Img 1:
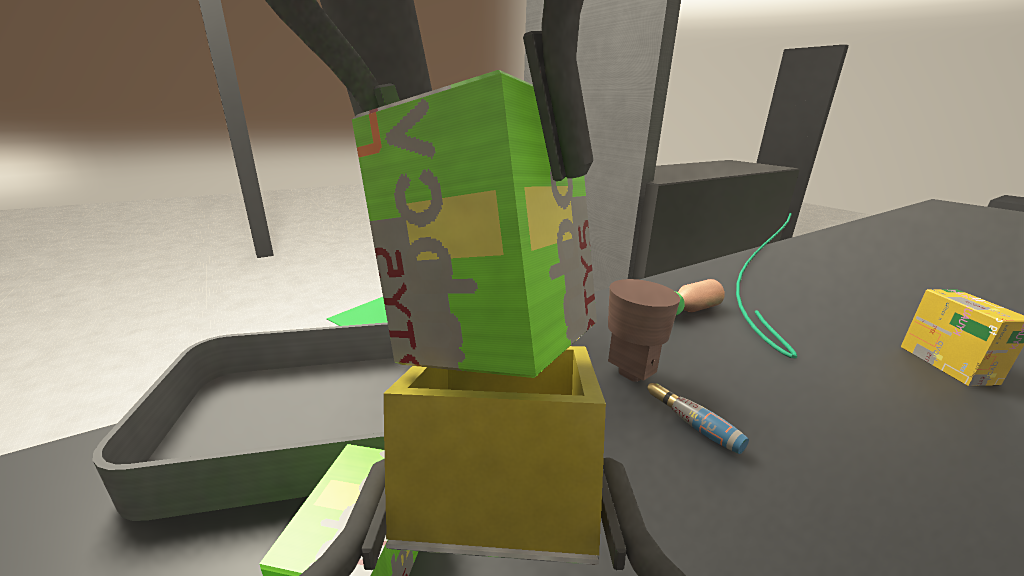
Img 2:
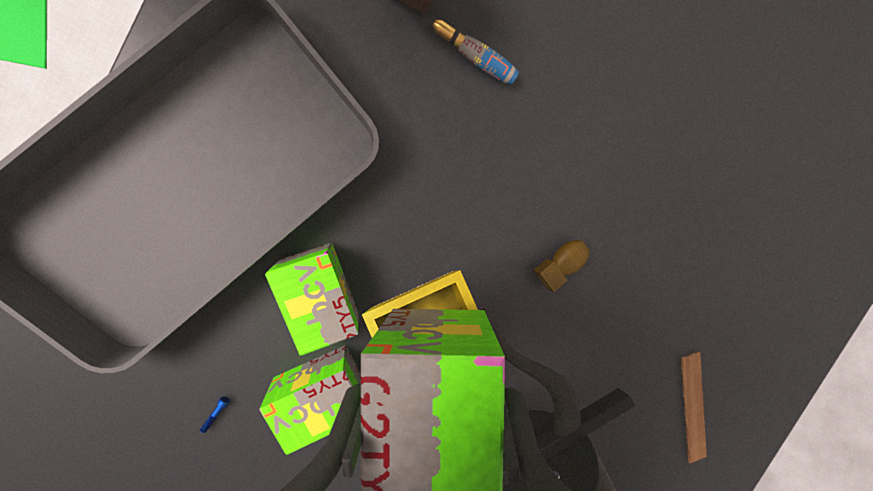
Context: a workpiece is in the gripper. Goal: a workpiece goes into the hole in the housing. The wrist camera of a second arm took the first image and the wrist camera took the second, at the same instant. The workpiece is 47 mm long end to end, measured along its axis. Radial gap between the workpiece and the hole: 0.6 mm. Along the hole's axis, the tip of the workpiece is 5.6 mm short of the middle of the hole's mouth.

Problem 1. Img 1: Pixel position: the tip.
[502, 344]
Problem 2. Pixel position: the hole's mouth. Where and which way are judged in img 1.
[503, 365]
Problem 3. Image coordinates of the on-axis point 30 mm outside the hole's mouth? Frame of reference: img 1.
[505, 226]
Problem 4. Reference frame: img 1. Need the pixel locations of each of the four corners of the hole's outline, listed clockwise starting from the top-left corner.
[448, 344], [573, 349], [584, 395], [407, 387]
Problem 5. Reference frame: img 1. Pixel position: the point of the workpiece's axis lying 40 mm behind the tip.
[476, 146]
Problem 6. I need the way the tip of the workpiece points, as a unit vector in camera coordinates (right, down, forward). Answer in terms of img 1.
[0.12, 0.98, 0.18]
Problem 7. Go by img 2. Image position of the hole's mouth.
[433, 341]
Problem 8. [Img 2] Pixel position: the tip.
[438, 353]
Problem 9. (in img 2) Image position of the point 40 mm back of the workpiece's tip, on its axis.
[433, 411]
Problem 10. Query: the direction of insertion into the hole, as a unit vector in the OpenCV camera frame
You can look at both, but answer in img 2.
[-0.06, 0.08, 1.00]
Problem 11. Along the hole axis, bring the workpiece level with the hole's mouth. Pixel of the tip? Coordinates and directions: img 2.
[437, 350]
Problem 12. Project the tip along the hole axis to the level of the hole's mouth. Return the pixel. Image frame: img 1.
[501, 370]
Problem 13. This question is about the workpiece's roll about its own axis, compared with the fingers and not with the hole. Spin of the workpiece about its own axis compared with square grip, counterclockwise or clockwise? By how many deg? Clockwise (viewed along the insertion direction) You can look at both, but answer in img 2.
0 degrees
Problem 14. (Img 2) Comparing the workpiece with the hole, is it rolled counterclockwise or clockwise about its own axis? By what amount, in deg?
clockwise, 25 degrees
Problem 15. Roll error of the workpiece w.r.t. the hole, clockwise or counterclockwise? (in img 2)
clockwise
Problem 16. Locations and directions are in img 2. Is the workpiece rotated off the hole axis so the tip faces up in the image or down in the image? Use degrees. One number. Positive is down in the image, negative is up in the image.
-7
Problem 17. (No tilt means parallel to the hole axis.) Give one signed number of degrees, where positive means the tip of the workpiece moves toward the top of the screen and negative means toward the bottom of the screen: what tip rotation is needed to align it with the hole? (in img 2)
-7
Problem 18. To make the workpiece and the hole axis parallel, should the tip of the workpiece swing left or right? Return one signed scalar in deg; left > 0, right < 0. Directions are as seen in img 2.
5
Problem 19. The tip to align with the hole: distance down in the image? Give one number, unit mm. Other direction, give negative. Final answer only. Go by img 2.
-3.0
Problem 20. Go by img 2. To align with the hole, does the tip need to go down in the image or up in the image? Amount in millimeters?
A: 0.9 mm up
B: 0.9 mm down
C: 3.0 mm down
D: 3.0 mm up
D
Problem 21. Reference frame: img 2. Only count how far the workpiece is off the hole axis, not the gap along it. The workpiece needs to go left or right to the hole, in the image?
Left
